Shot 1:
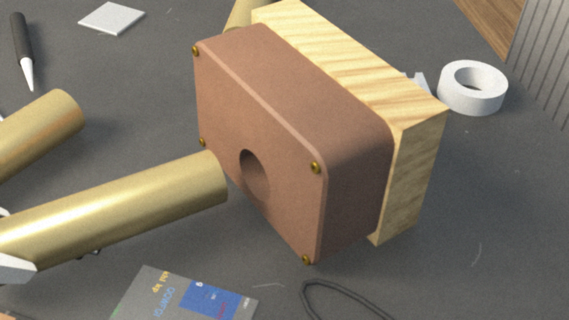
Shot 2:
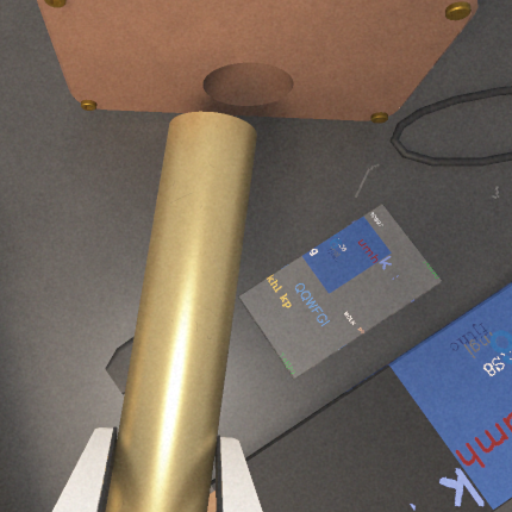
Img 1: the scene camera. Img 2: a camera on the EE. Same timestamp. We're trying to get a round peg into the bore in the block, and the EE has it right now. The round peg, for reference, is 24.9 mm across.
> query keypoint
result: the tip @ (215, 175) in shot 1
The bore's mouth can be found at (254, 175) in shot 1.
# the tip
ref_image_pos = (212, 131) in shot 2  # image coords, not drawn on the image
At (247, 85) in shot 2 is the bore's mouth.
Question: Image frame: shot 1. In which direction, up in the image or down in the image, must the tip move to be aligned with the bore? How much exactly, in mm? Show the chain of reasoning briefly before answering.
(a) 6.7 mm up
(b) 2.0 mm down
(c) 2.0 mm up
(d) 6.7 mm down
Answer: Tip at (215, 175), bore at (254, 175)
Gap along the axis ≈ 14.4 mm
Pushed straight in, it lands at (243, 163)
Its miss has a component of 14.8 px up in the image
Scale that way ≈ 2.21 px/mm
Offset = 14.8 / 2.21 = 6.7 mm
Final answer: d
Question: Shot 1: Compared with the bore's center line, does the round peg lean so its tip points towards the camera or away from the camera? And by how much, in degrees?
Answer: 3° towards
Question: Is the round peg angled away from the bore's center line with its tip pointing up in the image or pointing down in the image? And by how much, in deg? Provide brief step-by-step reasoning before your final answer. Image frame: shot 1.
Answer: Tip at (215, 175)
50 mm back along its center line: (105, 215)
If it were straight, that would be at (109, 222)
The difference has a component of 8.3 px up in the image
At about 2.43 px/mm, that's 8.3 / 2.43 = 3.4 mm
Its rear end leans asin(3.4 / 50) = 4° that way, so its tip points down in the image
Final answer: 4° down
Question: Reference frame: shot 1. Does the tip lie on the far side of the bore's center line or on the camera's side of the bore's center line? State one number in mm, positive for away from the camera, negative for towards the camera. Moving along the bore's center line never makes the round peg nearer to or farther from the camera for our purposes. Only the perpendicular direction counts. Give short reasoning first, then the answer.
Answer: Shot 1: tip at (215, 175), bore at (254, 175)
Shot 2: tip at (212, 131), bore at (247, 85)
Let g be the gap along the axis, d the offset away from shot 1's camera, and s the offset downward in shot 1
s ≈ -6.7 mm
In shot 1 it looks 15.7 mm out along the axis: 0.92 g + 0.39 d + 0.01 s = 15.7
In shot 2 it looks -9.2 mm across the axis (right is positive): -0.72 d + 0.69 s = -9.2
Solving: g = 14.4 mm, d = 6.4 mm
Final answer: 6.4
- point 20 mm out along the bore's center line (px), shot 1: (215, 192)
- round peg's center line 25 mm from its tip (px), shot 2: (200, 216)
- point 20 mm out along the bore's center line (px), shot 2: (245, 151)
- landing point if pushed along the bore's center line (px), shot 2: (215, 85)
